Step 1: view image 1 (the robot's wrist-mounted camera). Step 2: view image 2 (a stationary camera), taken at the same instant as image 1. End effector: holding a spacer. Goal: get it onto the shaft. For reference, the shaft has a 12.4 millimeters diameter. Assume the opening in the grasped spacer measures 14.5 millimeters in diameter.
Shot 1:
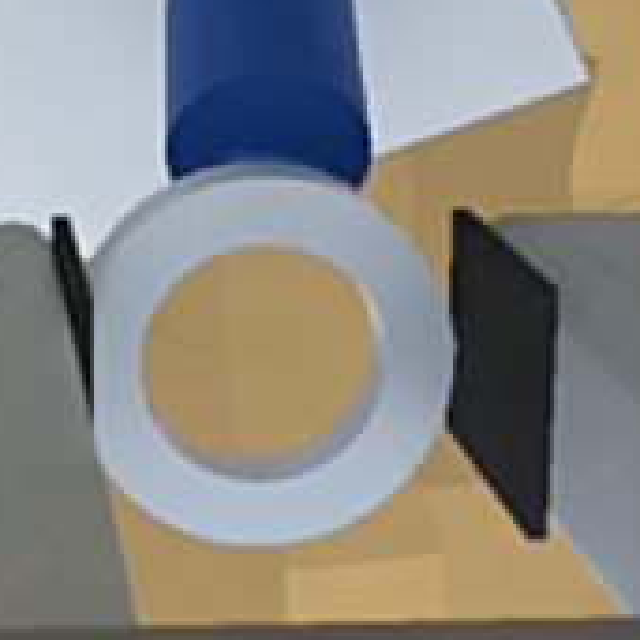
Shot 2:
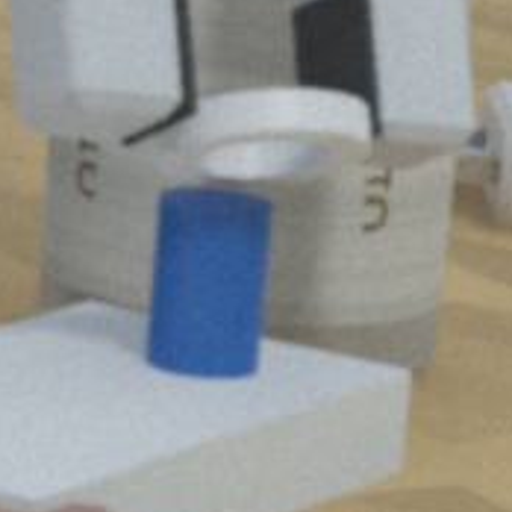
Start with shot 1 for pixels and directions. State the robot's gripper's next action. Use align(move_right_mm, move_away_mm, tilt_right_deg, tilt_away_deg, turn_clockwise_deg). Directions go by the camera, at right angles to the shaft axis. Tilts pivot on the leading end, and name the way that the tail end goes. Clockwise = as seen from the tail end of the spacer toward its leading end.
align(1.6, -9.3, -8, 26, 0)
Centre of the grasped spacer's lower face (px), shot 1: (251, 341)
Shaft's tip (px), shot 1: (268, 155)
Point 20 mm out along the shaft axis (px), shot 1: (283, 391)
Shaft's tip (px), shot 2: (216, 199)
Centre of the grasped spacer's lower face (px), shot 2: (265, 159)
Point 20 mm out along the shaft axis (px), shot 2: (232, 13)
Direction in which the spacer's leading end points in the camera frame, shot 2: [0.09, 0.99, -0.12]
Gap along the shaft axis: 6 mm
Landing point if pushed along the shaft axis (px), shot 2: (260, 218)
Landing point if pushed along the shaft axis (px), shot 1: (248, 272)
